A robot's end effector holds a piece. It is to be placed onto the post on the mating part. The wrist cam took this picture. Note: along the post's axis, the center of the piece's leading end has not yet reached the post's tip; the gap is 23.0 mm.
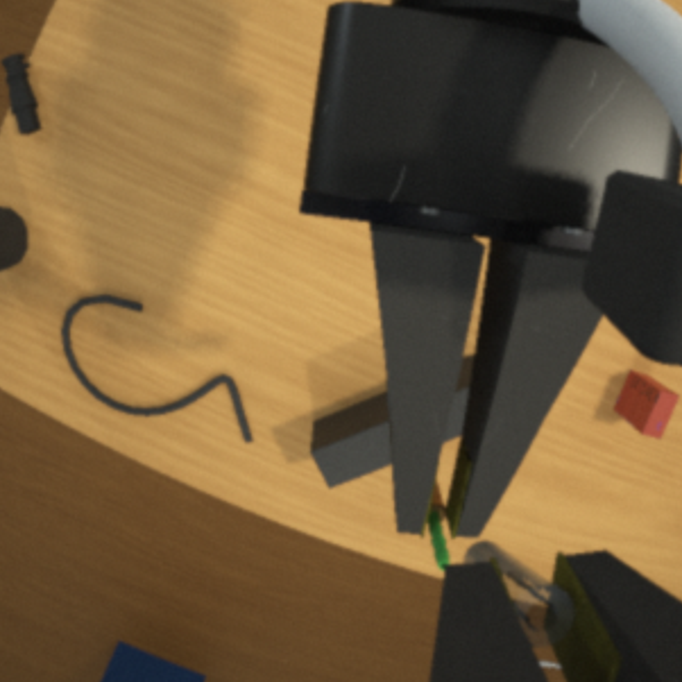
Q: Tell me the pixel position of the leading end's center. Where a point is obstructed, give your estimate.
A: (484, 560)
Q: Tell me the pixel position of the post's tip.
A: (444, 565)
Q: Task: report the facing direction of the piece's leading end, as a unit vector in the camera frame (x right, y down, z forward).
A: [0.03, 0.34, 0.94]
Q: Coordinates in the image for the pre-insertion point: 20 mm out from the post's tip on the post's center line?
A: (455, 614)
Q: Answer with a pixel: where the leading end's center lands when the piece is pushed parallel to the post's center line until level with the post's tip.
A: (466, 508)
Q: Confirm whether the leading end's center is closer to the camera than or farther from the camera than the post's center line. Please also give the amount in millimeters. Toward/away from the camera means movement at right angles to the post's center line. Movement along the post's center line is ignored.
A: closer, 15.5 mm
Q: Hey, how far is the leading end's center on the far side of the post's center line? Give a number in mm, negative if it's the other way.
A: -15.5
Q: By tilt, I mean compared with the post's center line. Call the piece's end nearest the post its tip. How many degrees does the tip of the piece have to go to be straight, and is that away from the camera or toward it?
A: 26°, toward the camera
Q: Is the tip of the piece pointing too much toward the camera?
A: No
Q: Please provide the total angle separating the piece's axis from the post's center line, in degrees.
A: 26°
